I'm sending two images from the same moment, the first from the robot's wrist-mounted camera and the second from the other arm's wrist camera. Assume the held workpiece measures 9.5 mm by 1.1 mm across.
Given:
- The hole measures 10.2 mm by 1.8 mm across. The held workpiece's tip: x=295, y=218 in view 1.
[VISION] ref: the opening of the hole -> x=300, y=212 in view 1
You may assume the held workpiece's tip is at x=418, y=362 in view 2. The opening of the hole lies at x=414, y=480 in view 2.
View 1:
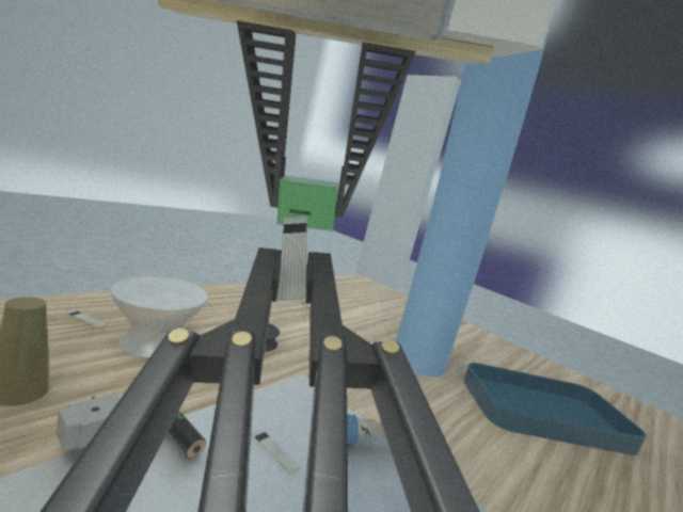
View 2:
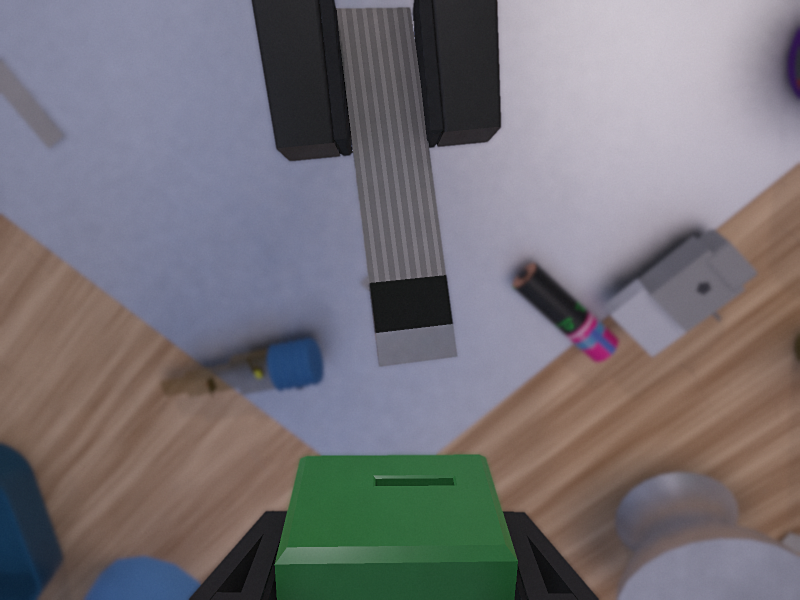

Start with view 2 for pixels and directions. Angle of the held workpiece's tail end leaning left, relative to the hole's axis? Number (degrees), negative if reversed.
9
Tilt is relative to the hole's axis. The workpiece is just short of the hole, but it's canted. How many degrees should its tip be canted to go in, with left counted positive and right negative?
+9°
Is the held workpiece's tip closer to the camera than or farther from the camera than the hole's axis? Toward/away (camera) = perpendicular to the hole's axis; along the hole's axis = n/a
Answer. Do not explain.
closer
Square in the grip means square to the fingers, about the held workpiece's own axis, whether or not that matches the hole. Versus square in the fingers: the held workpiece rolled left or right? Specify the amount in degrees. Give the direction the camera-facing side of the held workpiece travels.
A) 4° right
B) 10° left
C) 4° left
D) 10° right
D
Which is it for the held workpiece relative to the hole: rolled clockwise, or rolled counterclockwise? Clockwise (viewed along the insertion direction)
counterclockwise
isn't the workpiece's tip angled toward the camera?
yes
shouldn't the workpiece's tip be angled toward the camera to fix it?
no
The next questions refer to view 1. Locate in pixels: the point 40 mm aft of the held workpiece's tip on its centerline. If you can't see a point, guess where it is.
x=292, y=289
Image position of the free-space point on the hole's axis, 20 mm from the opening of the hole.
x=294, y=223
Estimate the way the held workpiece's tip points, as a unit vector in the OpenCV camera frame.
[-0.06, -0.68, 0.73]
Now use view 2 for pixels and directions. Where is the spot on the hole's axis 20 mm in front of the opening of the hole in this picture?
x=417, y=336
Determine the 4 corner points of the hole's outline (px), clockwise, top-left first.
x=375, y=476, x=453, y=476, x=454, y=484, x=375, y=484
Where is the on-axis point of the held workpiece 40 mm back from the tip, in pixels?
x=377, y=43
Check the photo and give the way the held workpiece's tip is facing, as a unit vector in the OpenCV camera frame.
[0.13, 0.99, -0.09]
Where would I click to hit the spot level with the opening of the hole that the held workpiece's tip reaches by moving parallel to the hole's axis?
x=415, y=486
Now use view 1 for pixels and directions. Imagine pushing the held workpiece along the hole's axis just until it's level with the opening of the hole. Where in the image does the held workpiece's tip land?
x=300, y=209
